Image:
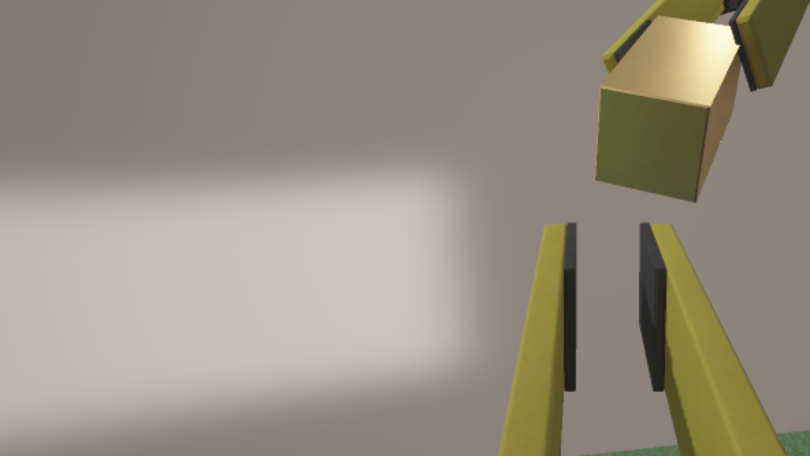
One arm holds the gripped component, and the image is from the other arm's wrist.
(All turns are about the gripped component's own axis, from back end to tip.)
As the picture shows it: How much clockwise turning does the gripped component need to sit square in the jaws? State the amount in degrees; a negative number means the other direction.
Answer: -26
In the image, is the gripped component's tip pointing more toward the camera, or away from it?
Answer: toward
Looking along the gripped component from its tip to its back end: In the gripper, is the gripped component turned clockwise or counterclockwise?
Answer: clockwise
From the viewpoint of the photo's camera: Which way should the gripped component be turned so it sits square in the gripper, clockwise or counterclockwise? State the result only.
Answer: counterclockwise
